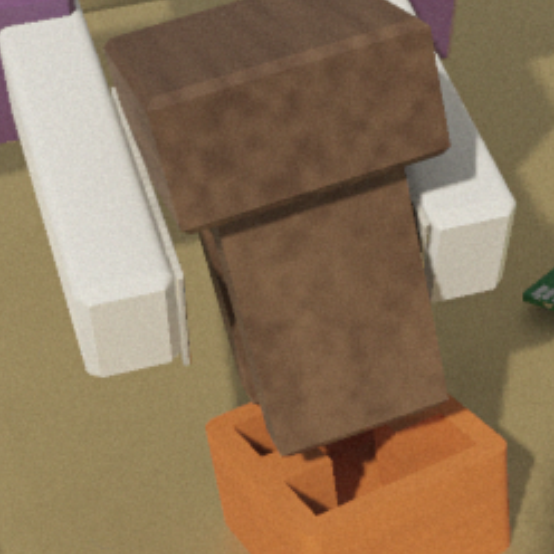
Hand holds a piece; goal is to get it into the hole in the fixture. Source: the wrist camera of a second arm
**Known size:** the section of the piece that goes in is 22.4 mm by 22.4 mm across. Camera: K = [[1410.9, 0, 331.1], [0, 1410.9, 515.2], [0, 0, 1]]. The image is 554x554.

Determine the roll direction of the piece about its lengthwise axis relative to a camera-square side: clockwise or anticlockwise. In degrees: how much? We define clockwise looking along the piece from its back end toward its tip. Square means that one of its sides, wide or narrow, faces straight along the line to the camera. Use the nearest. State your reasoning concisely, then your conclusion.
Across its tip, its midline runs from (270, 422) to (412, 374)
Square to the camera, that would run from (268, 416) to (415, 380)
So it's rolled about 10° anticlockwise
Final answer: anticlockwise, 10°

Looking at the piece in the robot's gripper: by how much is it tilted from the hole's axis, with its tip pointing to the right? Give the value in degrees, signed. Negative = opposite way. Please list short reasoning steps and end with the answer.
Tip at (342, 398)
30 mm back along its center line: (290, 184)
If it were straight, that would be at (314, 190)
The difference has a component of 23.3 px to the left
At about 8.4 px/mm, that's 23.3 / 8.4 = 2.8 mm
Its back end leans asin(2.8 / 30) = 5° that way, so its tip points to the right
Final answer: 5

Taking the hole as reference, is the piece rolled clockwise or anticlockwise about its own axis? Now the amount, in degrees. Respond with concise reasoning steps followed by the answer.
Across its tip, its midline runs from (270, 422) to (412, 374)
Matched to the hole, that would run from (276, 428) to (406, 368)
So it's rolled about 12° clockwise
Final answer: clockwise, 12°

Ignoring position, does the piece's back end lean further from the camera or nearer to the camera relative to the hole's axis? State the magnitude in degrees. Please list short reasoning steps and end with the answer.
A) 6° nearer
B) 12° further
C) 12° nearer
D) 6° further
If it were straight, the piece would be seen about 55° from end-on
It's seen about 61° from end-on
Its back end leans 61 - 55 = 6° further from the camera, so its tip points nearer to the camera
Final answer: D

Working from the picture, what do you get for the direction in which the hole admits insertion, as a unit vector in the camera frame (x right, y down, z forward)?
[0.11, 0.77, 0.63]

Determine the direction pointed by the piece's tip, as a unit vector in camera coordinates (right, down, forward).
[0.21, 0.81, 0.55]

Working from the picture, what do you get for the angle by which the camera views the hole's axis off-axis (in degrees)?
54°

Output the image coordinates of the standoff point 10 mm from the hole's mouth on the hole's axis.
(343, 372)

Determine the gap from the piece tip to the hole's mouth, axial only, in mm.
5.4 mm

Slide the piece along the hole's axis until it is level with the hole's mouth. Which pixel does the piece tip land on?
(346, 430)

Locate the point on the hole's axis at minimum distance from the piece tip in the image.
(347, 402)

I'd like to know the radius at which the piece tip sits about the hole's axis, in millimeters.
1.2 mm
